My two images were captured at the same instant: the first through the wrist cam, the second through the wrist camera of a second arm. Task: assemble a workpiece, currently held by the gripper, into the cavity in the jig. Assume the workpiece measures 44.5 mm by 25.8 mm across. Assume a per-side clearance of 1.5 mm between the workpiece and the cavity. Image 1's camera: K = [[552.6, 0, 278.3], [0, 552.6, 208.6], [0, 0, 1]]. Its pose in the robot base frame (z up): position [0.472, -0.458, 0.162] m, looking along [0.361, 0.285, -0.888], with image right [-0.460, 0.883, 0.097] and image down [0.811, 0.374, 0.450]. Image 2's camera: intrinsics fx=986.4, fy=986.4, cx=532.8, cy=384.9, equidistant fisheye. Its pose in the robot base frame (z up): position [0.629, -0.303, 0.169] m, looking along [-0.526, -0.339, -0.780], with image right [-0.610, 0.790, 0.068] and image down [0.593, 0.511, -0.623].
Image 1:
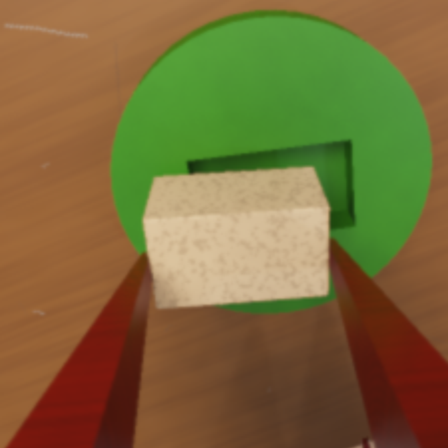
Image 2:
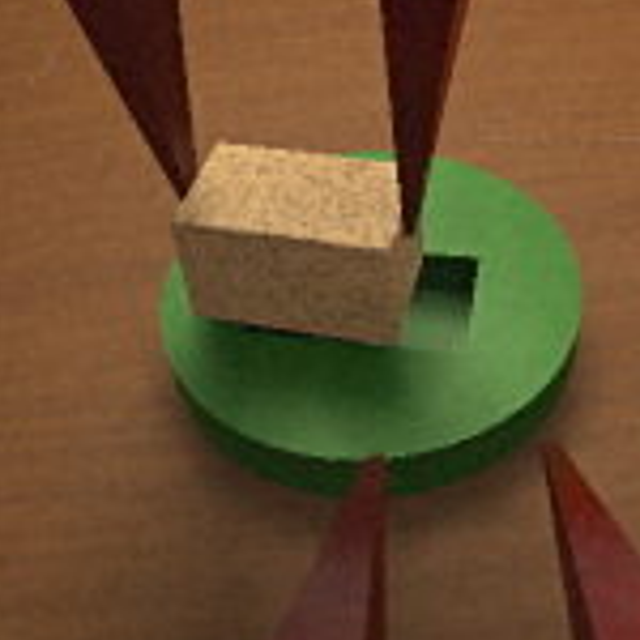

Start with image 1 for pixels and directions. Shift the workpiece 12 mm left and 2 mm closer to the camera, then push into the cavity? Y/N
No. That move goes the wrong way. Roll the workpiece 4° counterclockwise, as seen from its rear end. Shift the workpiece 12 mm right and 2 mm closer to the camera. Then push it straight in.
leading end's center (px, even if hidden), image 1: x=237, y=212
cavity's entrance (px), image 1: x=274, y=195
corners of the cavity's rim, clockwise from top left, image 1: x=186, y=160, x=351, y=139, x=355, y=226, x=202, y=247
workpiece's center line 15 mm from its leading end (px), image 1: x=239, y=237
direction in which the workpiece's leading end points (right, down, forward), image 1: [-0.10, -0.44, 0.89]
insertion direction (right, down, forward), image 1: [-0.10, -0.45, 0.89]
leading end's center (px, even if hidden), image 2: x=309, y=287
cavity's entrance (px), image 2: x=364, y=293
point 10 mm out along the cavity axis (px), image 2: x=361, y=260
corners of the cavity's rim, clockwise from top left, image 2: x=276, y=239, x=480, y=257, x=464, y=354, x=242, y=332
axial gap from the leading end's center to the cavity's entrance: 3 mm
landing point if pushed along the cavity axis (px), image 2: x=310, y=296
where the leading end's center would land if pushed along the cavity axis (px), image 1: x=237, y=207

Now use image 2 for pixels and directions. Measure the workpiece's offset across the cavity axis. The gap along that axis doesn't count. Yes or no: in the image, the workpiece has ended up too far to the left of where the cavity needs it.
Yes

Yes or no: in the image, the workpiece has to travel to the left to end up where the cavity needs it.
No
